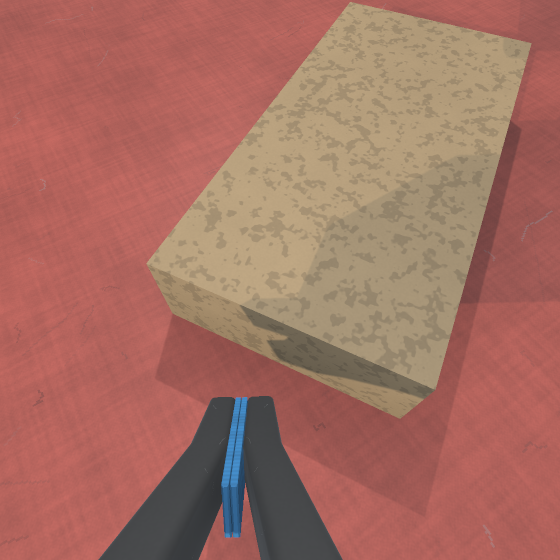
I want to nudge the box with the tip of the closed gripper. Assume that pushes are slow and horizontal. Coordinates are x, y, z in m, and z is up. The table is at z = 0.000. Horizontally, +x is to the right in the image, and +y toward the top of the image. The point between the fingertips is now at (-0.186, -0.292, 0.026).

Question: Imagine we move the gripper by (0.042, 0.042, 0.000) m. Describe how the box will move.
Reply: It slides, and turns counterclockwise by about 10° (seen from above).
